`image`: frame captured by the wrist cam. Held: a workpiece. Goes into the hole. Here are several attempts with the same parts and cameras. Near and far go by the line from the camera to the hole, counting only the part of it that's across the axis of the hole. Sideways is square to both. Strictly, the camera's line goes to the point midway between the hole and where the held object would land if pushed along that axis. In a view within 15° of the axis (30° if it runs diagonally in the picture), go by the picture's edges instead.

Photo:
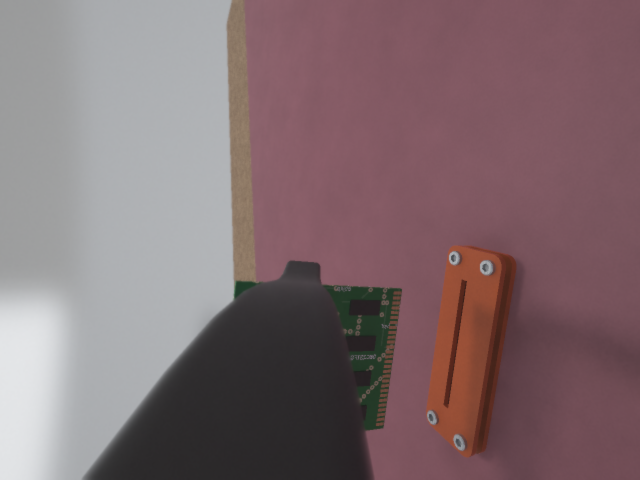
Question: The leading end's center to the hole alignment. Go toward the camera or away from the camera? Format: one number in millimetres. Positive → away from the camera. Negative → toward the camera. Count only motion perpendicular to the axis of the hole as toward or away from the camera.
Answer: -3.6

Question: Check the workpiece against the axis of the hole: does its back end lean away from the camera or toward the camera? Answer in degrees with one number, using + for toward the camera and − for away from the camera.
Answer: -1

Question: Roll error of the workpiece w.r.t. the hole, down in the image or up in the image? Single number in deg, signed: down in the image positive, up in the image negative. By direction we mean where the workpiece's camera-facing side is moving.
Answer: -4

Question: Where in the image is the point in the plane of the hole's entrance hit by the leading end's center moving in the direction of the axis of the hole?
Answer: (449, 348)

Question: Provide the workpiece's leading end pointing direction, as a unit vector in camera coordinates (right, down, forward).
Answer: [0.92, 0.10, 0.39]

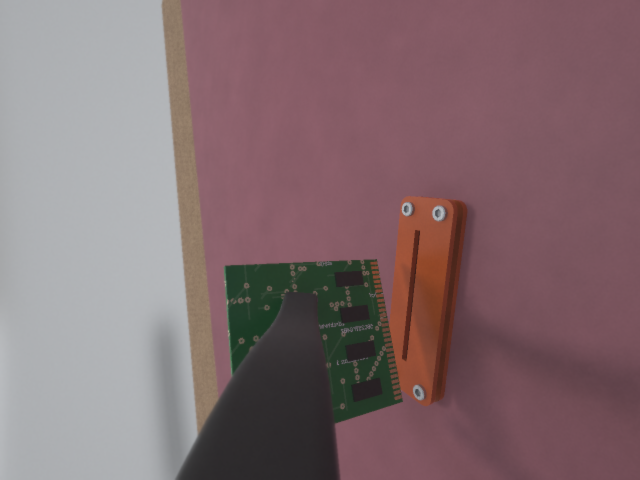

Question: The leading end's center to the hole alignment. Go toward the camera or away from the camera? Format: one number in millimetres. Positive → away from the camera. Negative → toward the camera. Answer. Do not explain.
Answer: -4.4

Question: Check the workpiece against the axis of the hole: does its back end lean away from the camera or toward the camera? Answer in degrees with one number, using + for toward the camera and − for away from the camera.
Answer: -2

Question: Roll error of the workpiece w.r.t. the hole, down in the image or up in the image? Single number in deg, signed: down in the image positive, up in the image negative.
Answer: -26

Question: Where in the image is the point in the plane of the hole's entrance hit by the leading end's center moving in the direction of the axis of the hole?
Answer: (409, 321)

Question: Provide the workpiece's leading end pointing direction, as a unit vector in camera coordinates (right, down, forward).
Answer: [0.86, 0.00, 0.51]

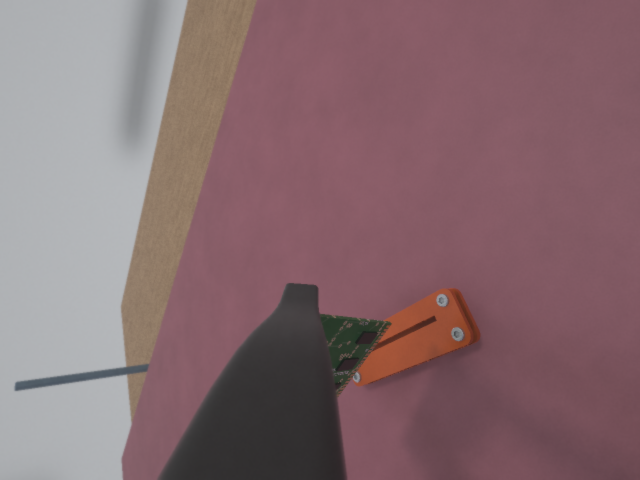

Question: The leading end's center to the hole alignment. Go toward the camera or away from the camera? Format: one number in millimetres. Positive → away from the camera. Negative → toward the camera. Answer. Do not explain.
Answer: 4.6

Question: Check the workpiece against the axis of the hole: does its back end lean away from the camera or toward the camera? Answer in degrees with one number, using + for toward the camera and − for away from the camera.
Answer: 20

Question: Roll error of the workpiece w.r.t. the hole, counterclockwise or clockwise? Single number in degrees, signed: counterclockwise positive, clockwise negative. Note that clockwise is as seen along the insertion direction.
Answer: 29

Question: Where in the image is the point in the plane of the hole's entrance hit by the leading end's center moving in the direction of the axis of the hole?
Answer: (406, 360)

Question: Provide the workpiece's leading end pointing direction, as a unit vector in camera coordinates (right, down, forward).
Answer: [0.54, 0.24, 0.81]

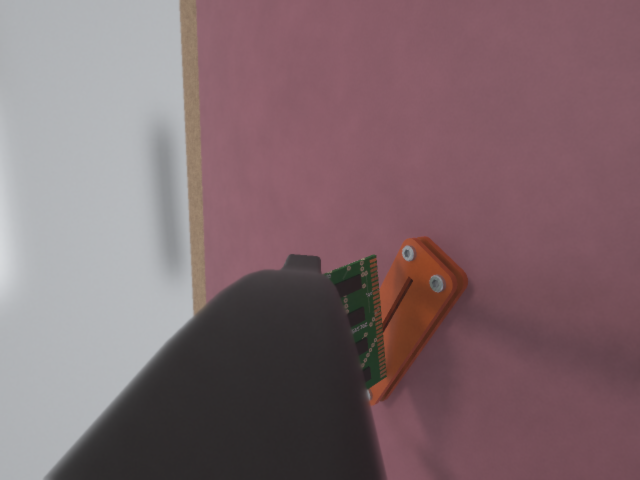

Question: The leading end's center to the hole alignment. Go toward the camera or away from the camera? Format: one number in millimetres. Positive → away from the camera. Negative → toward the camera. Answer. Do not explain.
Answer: 5.8

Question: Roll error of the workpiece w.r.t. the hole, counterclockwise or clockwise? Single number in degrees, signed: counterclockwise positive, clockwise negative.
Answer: 29

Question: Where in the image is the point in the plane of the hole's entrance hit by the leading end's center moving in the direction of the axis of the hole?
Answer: (389, 315)

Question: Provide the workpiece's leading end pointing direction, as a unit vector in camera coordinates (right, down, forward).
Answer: [0.80, -0.26, 0.54]

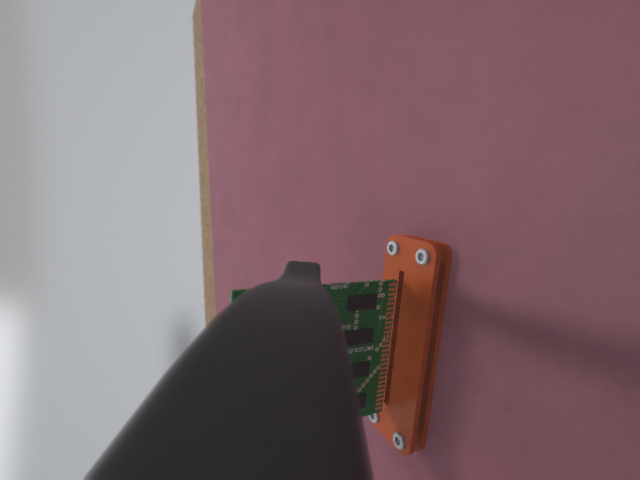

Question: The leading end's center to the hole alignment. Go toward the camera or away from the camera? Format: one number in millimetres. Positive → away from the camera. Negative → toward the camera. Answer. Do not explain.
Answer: -1.5

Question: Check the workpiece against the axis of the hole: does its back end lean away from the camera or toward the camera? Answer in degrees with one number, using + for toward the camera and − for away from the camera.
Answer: -2

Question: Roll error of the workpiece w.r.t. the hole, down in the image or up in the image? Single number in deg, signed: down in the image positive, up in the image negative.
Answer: 0

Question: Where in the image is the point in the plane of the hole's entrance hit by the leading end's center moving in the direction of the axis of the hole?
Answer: (392, 345)

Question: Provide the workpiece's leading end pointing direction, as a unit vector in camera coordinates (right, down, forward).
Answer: [0.88, 0.01, 0.47]
